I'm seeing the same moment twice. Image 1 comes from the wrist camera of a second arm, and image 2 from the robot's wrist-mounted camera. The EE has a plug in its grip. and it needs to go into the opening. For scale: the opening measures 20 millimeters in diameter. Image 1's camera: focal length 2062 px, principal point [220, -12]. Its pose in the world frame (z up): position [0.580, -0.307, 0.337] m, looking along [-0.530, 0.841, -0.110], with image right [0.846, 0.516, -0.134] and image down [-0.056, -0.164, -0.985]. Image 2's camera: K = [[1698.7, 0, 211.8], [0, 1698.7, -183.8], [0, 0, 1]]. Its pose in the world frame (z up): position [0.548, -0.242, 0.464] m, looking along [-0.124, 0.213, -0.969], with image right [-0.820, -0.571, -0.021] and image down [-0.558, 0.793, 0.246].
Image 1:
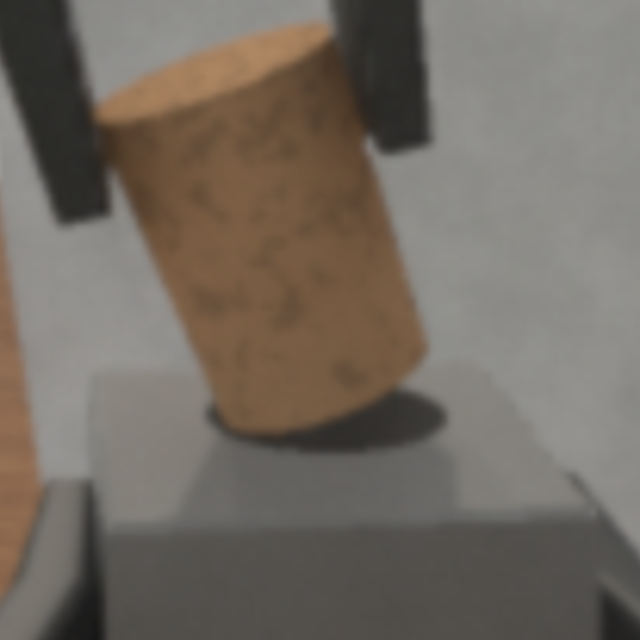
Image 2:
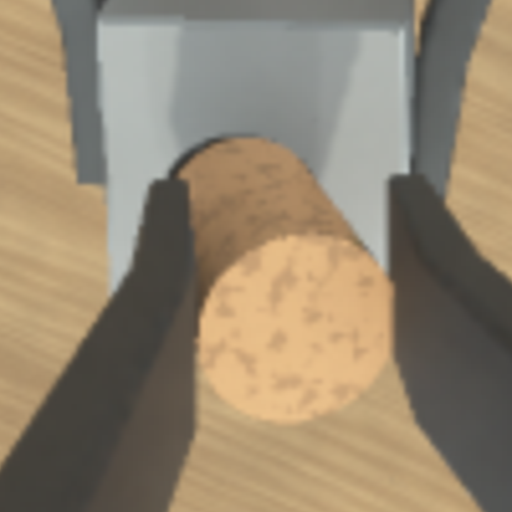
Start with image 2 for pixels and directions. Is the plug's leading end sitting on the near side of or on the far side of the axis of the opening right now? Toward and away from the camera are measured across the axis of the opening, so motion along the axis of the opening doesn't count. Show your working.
Image 2: leading end at [241, 210], opening at [242, 213]
Image 1: leading end at [325, 379], opening at [326, 413]
Let g be the gap along the axis, d the offset away from image 2's camera, and s the offset to the right in image 2
s ≈ -0.2 mm
In image 2 it looks -0.3 mm out along the axis: 0.47 g + 0.88 d = -0.3
In image 1 it looks 2.7 mm out along the axis: 0.95 g + 0.3 d + 0.04 s = 2.7
Solving: g = 3.6 mm, d = -2.2 mm
=> near side
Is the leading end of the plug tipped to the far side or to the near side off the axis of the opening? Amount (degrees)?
7° to the far side
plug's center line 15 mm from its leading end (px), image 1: [262, 210]
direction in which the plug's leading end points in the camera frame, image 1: [0.34, 0.93, 0.14]
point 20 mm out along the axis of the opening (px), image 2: [216, 301]
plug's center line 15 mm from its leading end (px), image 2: [271, 271]
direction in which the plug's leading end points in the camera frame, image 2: [-0.20, -0.21, 0.96]
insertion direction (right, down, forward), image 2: [0.15, -0.24, 0.96]
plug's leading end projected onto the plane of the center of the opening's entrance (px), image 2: [245, 195]
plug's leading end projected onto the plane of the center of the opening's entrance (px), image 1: [324, 422]
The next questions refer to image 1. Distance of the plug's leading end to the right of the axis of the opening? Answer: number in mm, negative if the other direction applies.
-0.1
